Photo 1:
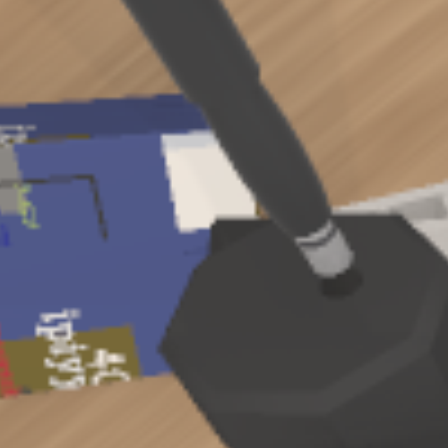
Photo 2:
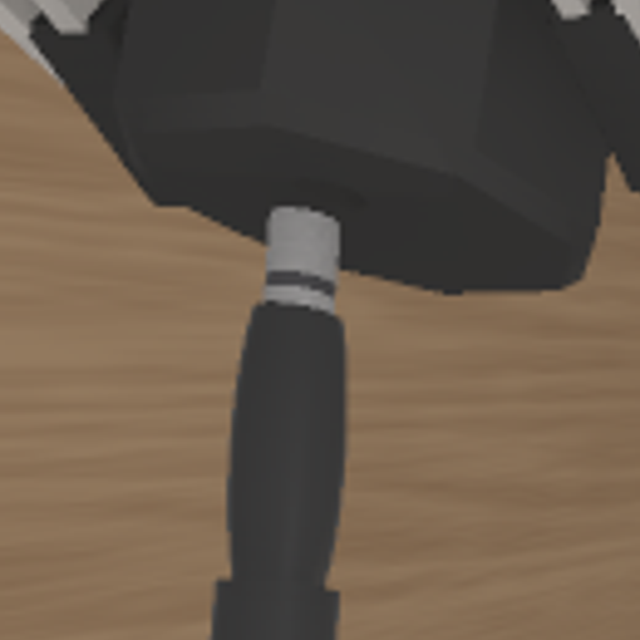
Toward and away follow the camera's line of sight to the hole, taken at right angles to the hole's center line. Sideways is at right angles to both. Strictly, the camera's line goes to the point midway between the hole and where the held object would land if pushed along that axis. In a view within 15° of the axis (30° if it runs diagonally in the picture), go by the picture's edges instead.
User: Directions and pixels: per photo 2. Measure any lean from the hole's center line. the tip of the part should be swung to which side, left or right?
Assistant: right
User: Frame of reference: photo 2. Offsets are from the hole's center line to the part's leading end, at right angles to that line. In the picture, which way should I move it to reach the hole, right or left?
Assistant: right
